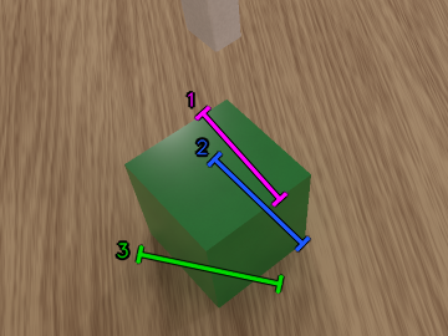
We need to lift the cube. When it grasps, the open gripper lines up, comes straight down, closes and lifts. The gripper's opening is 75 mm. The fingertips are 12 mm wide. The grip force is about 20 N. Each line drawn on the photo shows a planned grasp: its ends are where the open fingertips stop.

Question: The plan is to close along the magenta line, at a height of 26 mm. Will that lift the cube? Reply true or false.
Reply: false
